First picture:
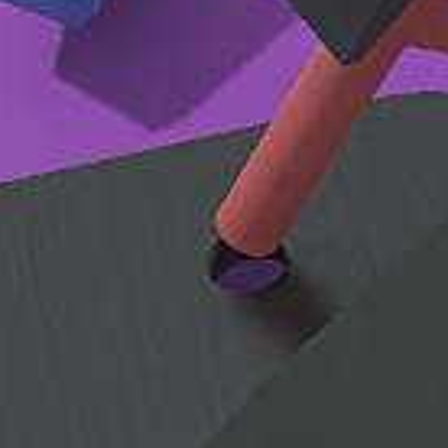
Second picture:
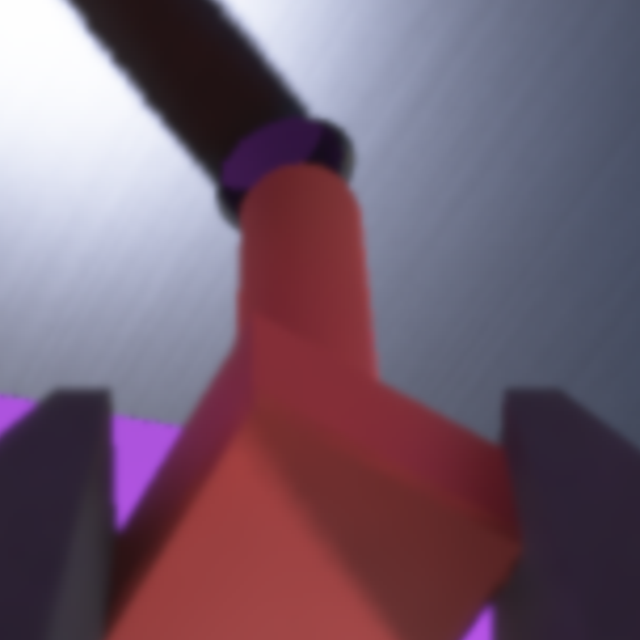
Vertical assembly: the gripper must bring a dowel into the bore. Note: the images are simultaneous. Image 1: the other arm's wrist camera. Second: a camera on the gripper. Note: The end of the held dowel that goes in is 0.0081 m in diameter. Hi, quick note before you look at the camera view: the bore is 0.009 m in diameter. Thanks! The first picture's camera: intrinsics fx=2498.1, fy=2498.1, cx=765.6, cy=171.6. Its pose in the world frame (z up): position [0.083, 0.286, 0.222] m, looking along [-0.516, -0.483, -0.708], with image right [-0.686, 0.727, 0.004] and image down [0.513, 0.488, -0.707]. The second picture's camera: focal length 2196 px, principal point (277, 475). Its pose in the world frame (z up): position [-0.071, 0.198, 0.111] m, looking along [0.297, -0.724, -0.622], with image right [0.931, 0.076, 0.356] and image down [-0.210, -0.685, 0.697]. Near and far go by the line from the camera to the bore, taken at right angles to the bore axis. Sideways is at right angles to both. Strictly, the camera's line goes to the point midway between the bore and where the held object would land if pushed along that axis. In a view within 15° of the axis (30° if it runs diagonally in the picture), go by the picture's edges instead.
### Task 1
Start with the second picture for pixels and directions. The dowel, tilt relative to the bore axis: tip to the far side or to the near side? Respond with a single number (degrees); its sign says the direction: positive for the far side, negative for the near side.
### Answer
+29
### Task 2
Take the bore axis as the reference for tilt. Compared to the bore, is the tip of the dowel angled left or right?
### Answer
Right.
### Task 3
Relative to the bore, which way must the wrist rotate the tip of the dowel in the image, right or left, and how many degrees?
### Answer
Left, 9 degrees
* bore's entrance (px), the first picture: (249, 259)
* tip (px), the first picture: (248, 228)
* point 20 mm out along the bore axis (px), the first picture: (223, 137)
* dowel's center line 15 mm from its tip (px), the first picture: (299, 147)
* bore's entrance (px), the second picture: (285, 178)
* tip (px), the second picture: (301, 223)
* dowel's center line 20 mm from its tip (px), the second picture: (304, 341)
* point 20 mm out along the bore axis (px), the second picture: (401, 377)
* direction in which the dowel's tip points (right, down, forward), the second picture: [0.00, -0.44, 0.90]
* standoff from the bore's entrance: 4.7 mm
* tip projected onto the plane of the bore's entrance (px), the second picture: (275, 178)
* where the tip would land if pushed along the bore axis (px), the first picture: (254, 256)
